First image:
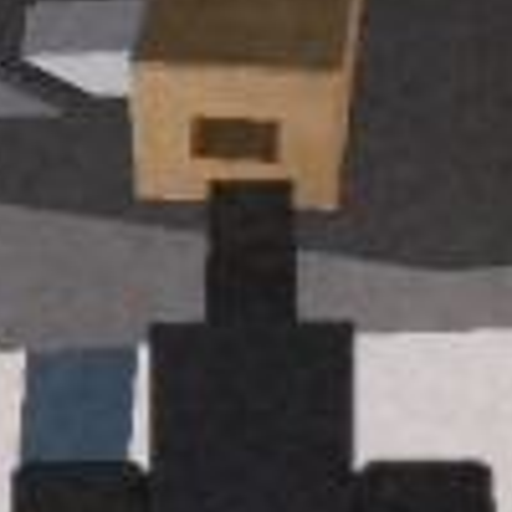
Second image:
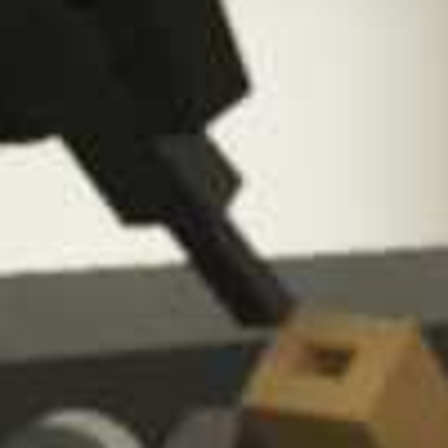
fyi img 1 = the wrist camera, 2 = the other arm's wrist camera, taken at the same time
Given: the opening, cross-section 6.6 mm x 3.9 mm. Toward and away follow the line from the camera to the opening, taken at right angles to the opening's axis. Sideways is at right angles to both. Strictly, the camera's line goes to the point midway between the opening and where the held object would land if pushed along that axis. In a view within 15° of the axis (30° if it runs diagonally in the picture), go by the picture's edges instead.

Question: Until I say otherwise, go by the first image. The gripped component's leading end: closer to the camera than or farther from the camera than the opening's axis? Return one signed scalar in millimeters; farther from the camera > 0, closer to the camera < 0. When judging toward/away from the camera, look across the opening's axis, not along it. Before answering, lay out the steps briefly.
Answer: The first image: tip at (250, 195), opening at (234, 139)
The second image: tip at (269, 317), opening at (323, 360)
Let g be the gap along the axis, d the offset away from the first image's camera, and s the offset to the right in the first image
s ≈ 1.8 mm
In the first image it looks 3.5 mm out along the axis: 0.6 g + 0.8 d - 0.01 s = 3.5
In the second image it looks -2.3 mm across the axis (right is positive): 0.85 d - 0.52 s = -2.3
Solving: g = 8.0 mm, d = -1.6 mm
Answer: -1.6

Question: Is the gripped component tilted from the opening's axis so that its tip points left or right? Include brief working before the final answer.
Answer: Tip at (250, 195)
20 mm back along its center line: (252, 402)
If it were straight, that would be at (213, 400)
The difference has a component of 37.8 px right
At about 16.68 px/mm, that's 37.8 / 16.68 = 2.3 mm
Its back end leans asin(2.3 / 20) = 7° that way, so its tip points left
Answer: Left
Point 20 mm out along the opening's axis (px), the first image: (198, 323)
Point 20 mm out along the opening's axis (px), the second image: (240, 225)
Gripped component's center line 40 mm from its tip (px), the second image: (33, 7)
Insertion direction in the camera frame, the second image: [0.41, 0.58, 0.71]
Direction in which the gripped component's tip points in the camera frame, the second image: [0.50, 0.59, 0.63]
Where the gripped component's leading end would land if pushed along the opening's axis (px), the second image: (301, 368)
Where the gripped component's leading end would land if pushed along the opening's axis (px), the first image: (262, 127)

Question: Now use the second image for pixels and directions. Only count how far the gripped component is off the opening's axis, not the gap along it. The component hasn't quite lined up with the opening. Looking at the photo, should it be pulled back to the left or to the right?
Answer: It should be pulled back to the right.

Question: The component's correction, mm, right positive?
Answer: 2.3 mm
